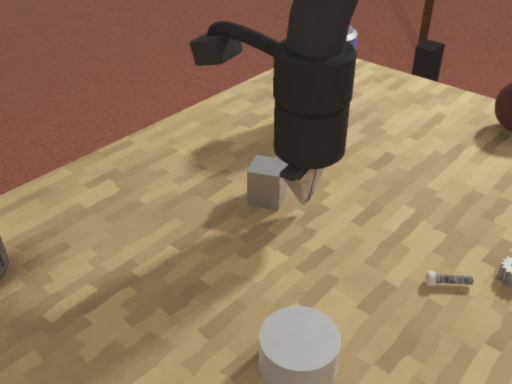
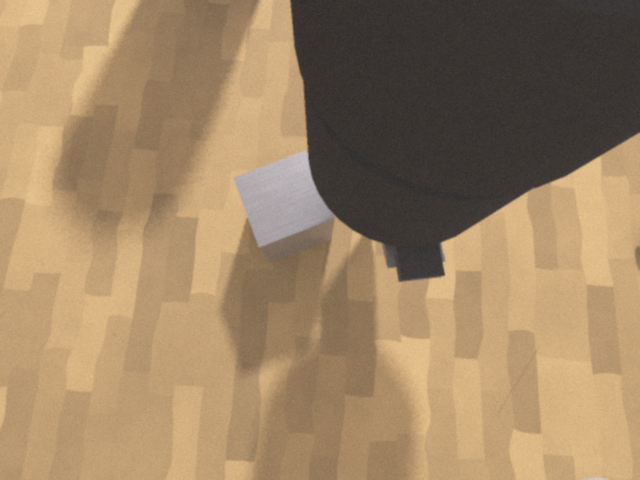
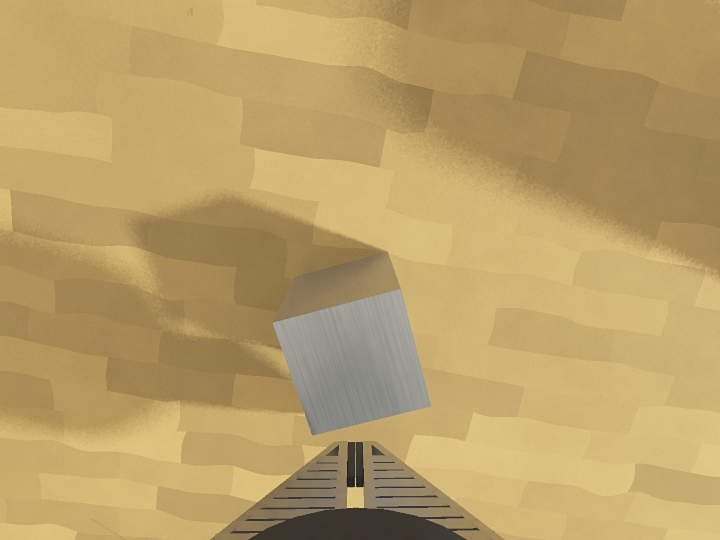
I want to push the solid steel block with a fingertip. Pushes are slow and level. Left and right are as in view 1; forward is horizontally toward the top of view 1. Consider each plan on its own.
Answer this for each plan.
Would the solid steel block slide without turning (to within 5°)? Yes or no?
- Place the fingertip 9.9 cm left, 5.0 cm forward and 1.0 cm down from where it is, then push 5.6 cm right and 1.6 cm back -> No
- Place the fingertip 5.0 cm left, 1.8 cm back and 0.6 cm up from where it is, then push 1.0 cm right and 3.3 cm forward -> Yes
